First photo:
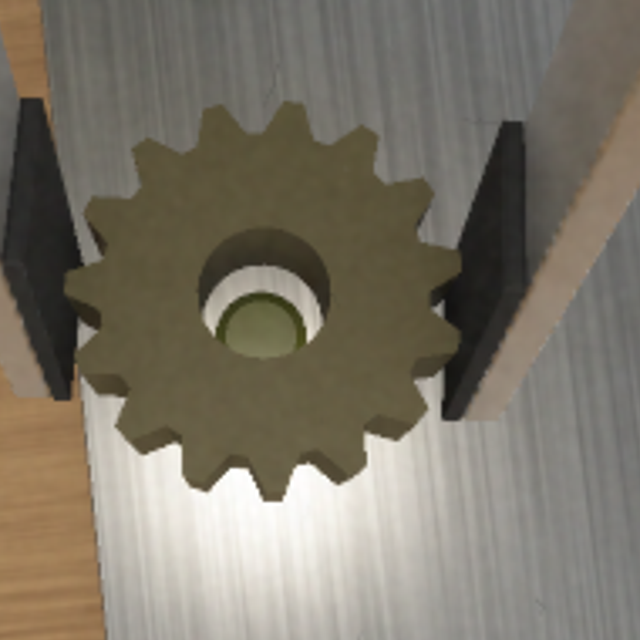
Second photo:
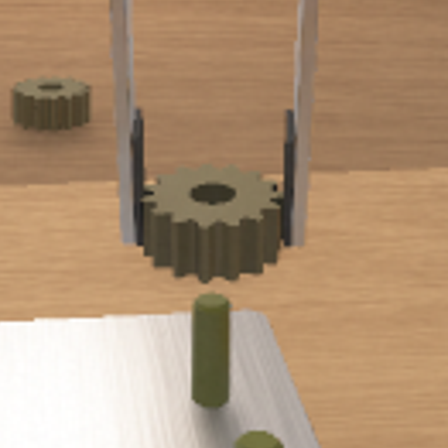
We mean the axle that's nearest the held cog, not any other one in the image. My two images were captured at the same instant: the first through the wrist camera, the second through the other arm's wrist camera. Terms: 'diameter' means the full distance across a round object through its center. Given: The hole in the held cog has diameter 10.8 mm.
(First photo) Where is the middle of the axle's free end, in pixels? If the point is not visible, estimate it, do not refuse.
[261, 336]
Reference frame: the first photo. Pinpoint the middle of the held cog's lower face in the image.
[262, 323]
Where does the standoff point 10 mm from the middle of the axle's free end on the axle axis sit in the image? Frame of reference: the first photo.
[261, 327]
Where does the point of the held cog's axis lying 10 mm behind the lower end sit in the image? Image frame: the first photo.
[263, 301]
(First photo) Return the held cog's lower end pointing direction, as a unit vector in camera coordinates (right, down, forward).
[0.01, 0.15, 0.99]
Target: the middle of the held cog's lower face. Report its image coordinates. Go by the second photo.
[212, 247]
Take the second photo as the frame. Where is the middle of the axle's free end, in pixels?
[212, 299]
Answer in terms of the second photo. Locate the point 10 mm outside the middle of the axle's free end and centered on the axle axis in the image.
[212, 260]
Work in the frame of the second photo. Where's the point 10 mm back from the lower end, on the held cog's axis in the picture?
[212, 209]
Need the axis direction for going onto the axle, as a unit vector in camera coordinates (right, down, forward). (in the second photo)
[0.00, 0.95, 0.32]
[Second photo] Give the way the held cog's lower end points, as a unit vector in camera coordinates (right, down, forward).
[0.02, 0.92, 0.40]
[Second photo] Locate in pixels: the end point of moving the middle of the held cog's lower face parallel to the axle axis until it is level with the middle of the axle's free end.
[211, 299]
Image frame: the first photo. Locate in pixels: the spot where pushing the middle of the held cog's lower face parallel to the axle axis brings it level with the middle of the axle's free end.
[262, 335]
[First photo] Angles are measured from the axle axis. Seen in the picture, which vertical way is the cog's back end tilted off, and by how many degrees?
Up, 5°
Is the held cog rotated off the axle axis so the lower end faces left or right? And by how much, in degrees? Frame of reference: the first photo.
left, 1°
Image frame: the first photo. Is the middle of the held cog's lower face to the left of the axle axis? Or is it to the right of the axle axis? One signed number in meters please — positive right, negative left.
0.0001
